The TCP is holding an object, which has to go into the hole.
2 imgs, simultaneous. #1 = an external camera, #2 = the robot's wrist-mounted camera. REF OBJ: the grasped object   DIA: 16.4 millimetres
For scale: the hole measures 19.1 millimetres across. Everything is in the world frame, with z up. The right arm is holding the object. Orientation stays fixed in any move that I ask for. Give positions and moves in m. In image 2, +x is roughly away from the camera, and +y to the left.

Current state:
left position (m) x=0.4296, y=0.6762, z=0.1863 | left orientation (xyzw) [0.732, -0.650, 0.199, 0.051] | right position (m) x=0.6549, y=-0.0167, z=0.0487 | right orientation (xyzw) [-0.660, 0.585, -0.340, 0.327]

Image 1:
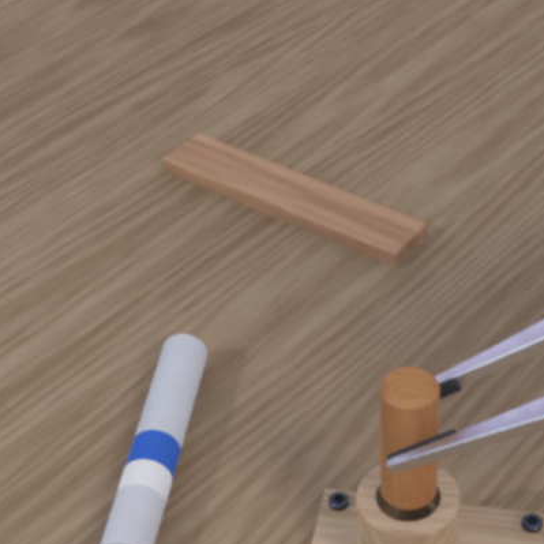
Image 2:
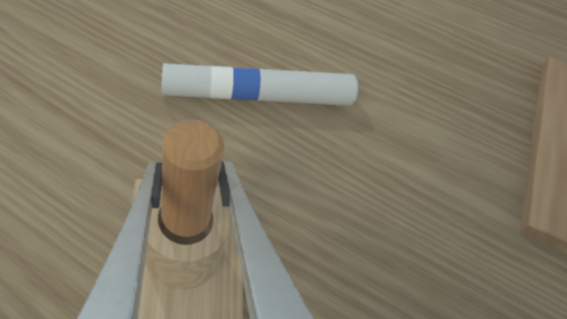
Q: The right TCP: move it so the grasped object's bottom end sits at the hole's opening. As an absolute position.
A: x=0.6550, y=-0.0167, z=0.0467
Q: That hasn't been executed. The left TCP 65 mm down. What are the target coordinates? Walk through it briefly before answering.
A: Now at x=0.4296, y=0.6762, z=0.1863
Move by x=0.0000, y=0.0000, z=-0.0650
x: 0.4296 + 0.0000 = 0.4296
y: 0.6762 + 0.0000 = 0.6762
z: 0.1863 - 0.0650 = 0.1213
Final answer: x=0.4296, y=0.6762, z=0.1213
